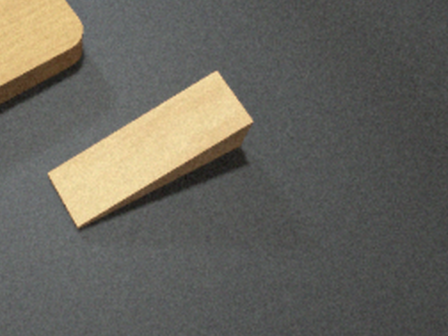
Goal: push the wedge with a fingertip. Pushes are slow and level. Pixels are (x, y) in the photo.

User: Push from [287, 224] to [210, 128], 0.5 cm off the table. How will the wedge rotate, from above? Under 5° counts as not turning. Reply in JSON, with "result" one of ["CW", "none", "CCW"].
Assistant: {"result": "CCW"}

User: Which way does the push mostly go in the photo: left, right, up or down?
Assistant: up
